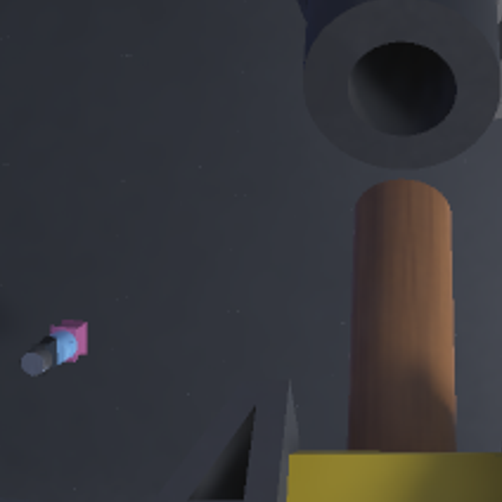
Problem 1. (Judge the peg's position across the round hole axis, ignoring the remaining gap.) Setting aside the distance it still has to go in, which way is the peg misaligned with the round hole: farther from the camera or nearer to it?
Farther
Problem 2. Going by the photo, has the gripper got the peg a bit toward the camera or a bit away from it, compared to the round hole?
A bit away from the camera, 3 mm.
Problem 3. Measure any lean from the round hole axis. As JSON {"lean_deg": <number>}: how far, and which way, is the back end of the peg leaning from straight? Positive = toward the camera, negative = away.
{"lean_deg": -2}
